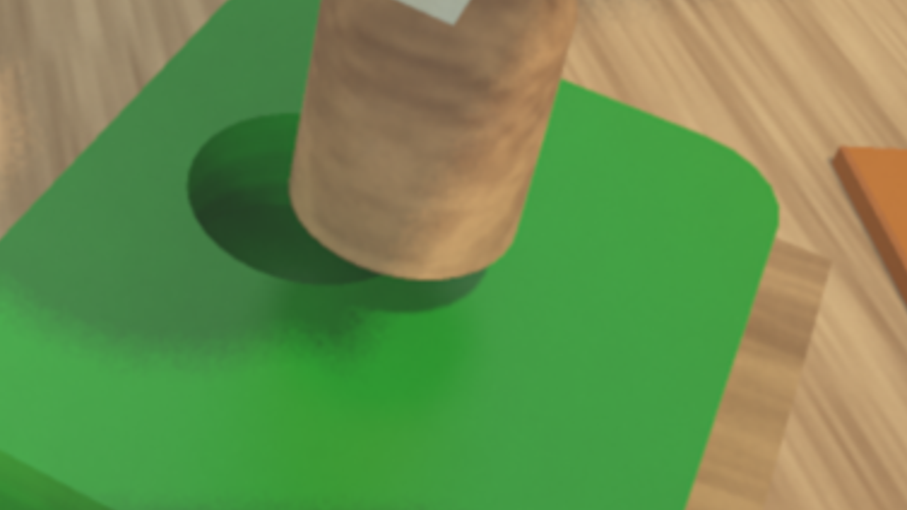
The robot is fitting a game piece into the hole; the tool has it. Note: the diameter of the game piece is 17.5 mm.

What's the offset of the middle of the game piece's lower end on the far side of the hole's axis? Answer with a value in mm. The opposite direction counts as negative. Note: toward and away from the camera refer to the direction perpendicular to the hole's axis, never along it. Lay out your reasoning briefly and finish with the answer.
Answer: Lower end at [402, 204], hole at [308, 194]
Gap along the axis ≈ 6.9 mm
Pushed straight in, it lands at [386, 266]
Its miss has a component of 52.1 px nearer to the camera
Scale that way ≈ 8.58 px/mm
Offset = 52.1 / 8.58 = 6.1 mm
Answer: -6.1

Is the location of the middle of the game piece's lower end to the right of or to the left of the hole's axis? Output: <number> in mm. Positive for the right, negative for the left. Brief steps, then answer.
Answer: Lower end at [402, 204], hole at [308, 194]
Gap along the axis ≈ 6.9 mm
Pushed straight in, it lands at [386, 266]
Its miss has a component of 92.1 px to the right
Scale that way ≈ 12.36 px/mm
Offset = 92.1 / 12.36 = 7.5 mm
Answer: 7.5

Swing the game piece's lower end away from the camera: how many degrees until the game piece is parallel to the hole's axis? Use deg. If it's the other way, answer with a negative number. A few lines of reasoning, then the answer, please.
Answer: If it were straight, the game piece would be seen about 47° from end-on
It's seen about 51° from end-on
Its top leans 51 - 47 = 4° further from the camera, so its lower end points nearer to the camera
Answer: 4

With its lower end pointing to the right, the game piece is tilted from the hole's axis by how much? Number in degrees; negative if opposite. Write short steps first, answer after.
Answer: Lower end at [402, 204]
10 mm back along its center line: [426, 99]
If it were straight, that would be at [427, 106]
The difference has a component of 2.8 px to the left
At about 13.88 px/mm, that's 2.8 / 13.88 = 0.2 mm
Its top leans asin(0.2 / 10) = 1° that way, so its lower end points to the right
Answer: 1

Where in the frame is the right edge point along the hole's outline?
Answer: [428, 222]

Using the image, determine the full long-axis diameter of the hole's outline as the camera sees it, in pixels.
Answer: 244

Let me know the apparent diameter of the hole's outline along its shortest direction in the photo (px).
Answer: 166

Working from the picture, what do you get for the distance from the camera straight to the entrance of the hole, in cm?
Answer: 12.5 cm

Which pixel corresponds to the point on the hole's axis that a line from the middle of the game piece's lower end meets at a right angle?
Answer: [320, 132]
